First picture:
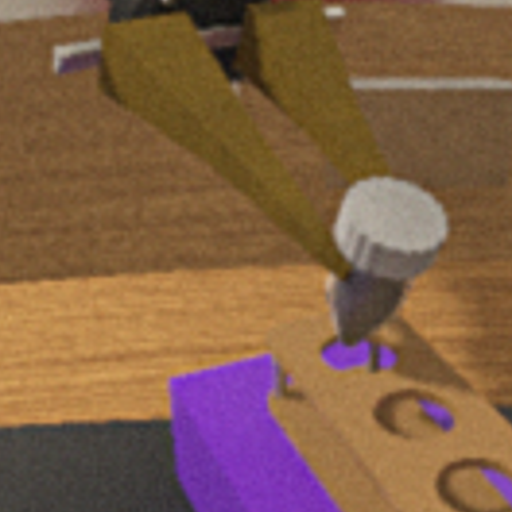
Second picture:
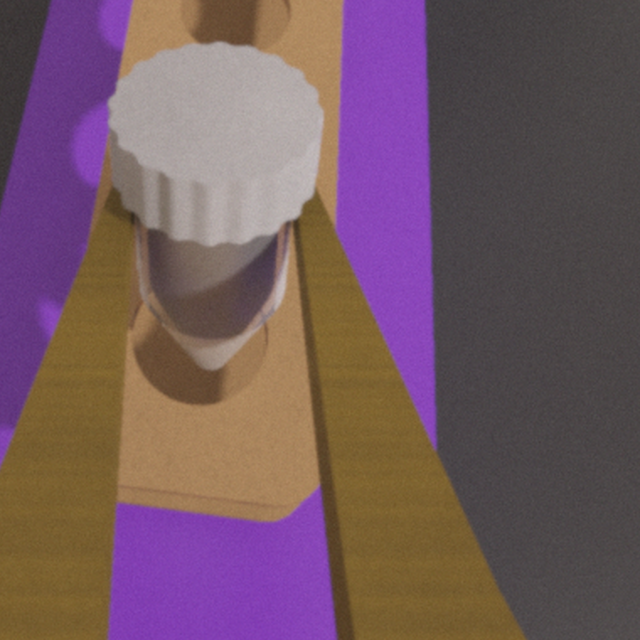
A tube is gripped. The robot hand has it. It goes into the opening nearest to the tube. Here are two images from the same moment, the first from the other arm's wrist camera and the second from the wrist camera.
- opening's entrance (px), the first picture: (359, 352)
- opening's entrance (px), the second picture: (199, 333)

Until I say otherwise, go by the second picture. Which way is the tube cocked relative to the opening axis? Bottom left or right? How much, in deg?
right, 1°
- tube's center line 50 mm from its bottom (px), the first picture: (386, 238)
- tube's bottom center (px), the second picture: (210, 355)
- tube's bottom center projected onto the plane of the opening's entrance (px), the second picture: (210, 357)
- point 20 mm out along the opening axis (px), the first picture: (361, 301)
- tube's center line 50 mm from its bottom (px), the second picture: (214, 160)
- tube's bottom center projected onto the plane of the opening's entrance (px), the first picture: (346, 347)

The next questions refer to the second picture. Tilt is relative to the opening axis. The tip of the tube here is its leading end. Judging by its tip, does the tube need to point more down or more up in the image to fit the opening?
up

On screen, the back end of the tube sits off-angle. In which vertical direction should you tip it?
Down
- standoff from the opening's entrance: 0.2 cm

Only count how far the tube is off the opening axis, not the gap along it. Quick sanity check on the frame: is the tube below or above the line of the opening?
Below

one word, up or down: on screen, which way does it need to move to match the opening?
up
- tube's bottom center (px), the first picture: (347, 341)

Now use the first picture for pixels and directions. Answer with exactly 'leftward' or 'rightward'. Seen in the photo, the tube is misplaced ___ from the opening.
leftward

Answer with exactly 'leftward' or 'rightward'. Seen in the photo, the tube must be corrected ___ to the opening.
rightward

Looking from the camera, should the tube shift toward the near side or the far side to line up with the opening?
Near side
